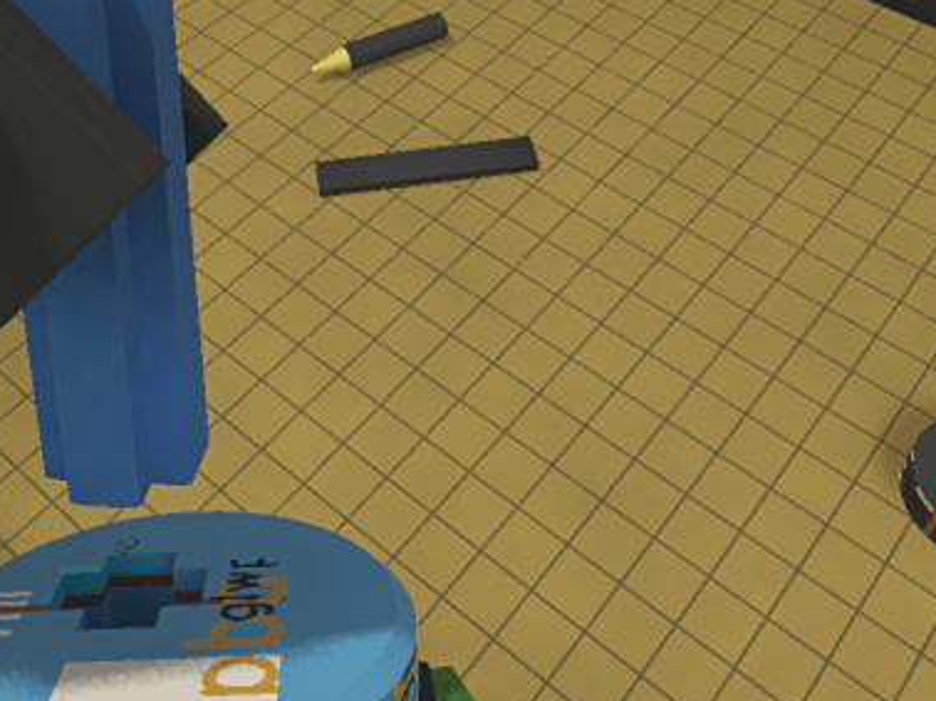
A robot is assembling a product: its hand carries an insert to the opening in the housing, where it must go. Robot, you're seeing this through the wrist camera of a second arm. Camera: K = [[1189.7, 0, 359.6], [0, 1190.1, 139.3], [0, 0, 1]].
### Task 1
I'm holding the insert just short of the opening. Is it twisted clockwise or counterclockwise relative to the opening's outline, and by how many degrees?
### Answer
Clockwise, 8 degrees.

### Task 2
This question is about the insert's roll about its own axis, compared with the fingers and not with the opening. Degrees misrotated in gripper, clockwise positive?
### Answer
+3°

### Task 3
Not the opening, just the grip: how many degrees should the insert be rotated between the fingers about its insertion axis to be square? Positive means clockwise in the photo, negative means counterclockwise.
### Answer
-3°

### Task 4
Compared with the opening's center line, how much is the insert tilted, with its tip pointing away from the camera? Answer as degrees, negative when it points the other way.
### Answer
11

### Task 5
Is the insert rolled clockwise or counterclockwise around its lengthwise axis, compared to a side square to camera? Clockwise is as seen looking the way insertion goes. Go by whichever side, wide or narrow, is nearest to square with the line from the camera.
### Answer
clockwise

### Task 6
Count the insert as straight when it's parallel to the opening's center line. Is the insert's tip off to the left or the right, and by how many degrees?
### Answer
The right, 2°

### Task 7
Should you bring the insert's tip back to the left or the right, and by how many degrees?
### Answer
The left, 2°

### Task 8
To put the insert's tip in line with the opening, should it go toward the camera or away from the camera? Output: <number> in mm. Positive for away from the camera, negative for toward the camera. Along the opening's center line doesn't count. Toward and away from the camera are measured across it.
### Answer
2.9

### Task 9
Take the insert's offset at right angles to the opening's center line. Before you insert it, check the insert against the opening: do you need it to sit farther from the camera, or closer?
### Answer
Farther

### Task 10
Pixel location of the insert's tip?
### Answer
[130, 468]

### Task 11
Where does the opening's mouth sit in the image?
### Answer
[130, 588]

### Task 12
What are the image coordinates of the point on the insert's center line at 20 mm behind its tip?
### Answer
[109, 279]

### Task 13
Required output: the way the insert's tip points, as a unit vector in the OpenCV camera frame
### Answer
[0.03, 0.95, 0.32]

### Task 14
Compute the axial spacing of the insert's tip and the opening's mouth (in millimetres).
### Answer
13.7

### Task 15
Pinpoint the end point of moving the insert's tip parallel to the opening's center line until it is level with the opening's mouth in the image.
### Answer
[138, 601]

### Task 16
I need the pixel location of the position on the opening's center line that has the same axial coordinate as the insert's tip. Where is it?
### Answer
[121, 457]

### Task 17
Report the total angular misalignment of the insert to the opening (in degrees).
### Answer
11
